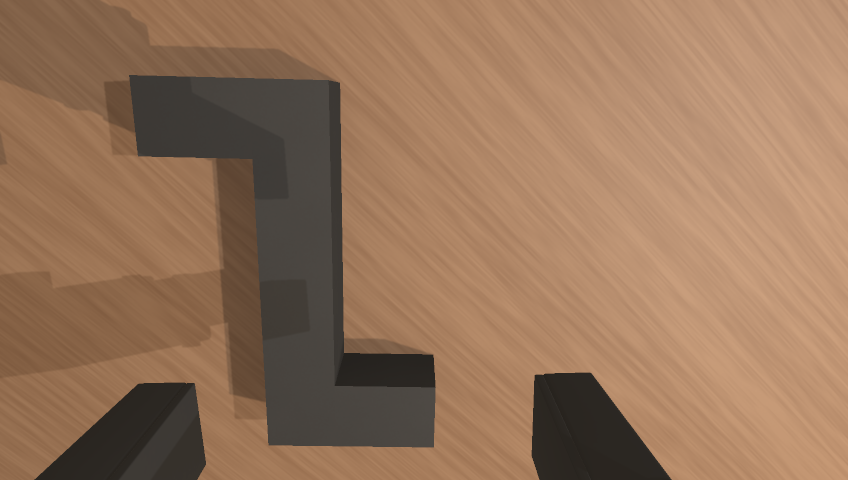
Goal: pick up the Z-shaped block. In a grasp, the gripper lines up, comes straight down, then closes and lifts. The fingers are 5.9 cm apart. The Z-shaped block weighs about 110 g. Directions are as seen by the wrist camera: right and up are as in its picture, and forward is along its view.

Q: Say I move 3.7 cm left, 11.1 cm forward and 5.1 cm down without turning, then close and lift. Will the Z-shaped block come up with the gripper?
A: No
